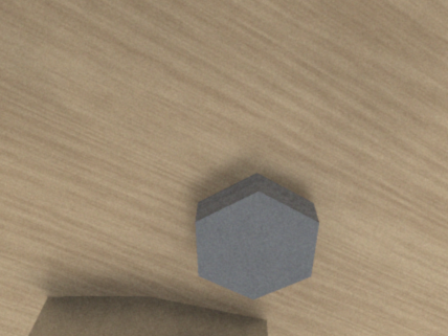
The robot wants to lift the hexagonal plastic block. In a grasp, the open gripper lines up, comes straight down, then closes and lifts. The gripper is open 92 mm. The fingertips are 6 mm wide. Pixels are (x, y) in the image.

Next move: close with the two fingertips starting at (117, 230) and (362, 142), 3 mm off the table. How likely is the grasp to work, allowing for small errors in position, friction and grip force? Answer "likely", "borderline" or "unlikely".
borderline
